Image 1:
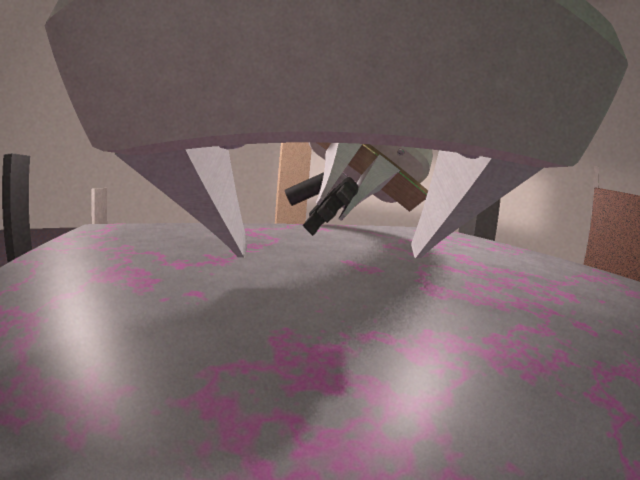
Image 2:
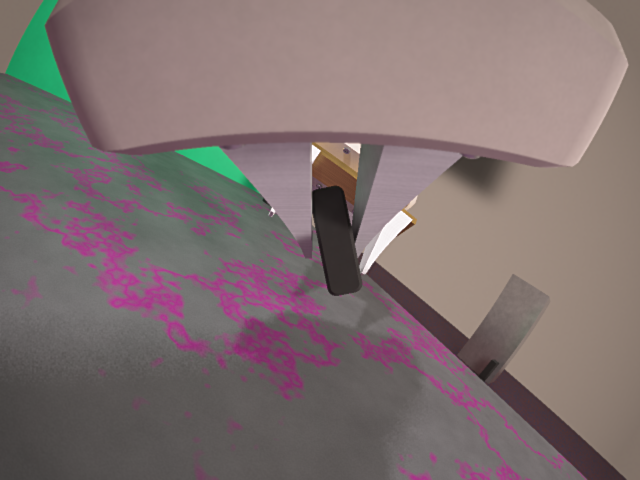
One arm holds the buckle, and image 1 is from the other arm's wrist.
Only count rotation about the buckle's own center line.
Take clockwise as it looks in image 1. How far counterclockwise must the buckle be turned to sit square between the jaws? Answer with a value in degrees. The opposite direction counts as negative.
11
